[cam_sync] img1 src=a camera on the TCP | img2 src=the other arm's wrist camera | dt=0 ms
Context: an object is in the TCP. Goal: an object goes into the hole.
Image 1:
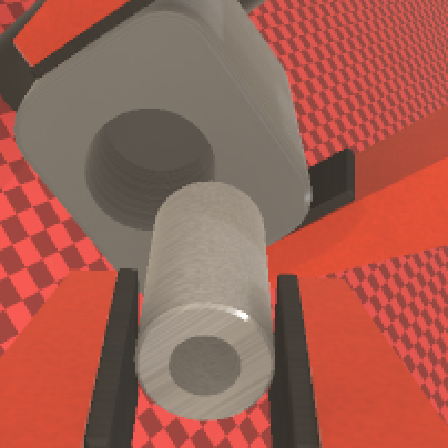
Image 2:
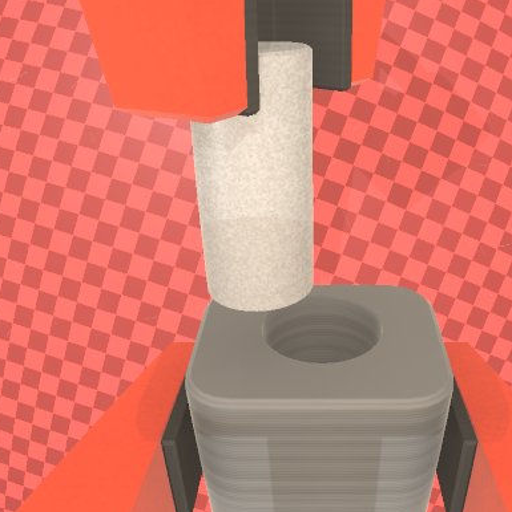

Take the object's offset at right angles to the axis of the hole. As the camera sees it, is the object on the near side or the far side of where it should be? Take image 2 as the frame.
the near side
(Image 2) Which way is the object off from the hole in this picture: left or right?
left
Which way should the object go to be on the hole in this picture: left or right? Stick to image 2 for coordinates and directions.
right
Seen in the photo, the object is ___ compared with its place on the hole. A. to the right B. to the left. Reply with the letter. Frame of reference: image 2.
B
